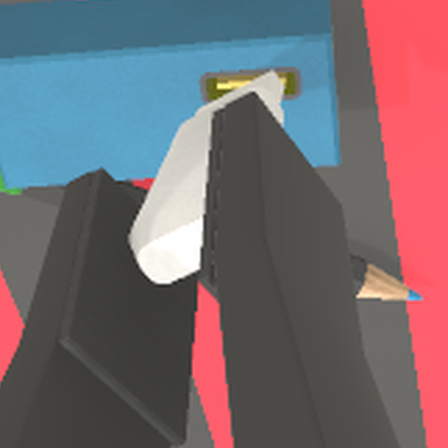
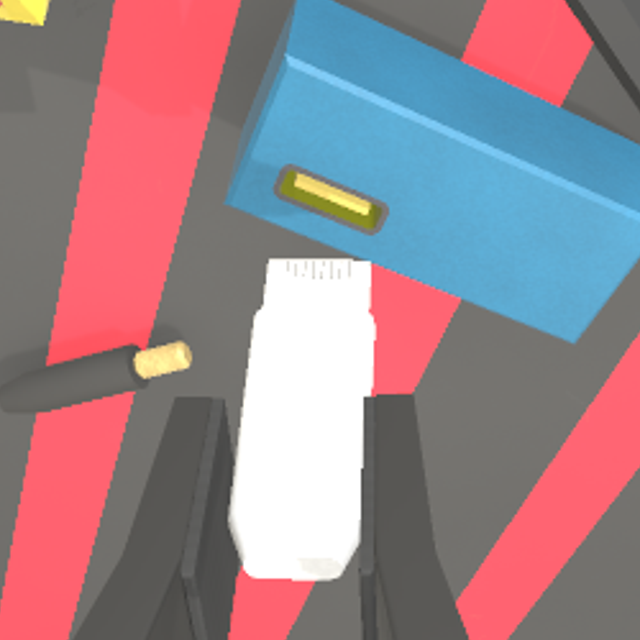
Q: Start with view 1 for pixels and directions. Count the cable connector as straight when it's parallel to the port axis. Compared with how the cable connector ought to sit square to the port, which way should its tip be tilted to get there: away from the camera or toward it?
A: Toward it
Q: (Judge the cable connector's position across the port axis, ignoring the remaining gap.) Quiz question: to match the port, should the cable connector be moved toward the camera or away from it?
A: Away from it
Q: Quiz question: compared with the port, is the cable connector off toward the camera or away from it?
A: Toward it
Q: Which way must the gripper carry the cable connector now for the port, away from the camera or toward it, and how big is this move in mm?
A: Away from the camera, 4 mm.
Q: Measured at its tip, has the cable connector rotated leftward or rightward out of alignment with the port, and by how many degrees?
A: Rightward, 6°
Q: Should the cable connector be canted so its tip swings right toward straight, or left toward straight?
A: Left
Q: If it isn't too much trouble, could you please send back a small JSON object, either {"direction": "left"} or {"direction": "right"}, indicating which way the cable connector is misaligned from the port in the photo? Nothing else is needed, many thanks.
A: {"direction": "left"}
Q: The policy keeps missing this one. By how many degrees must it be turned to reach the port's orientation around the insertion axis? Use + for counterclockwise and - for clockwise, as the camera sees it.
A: -26°
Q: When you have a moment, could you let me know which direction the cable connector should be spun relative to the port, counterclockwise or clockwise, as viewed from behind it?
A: Clockwise
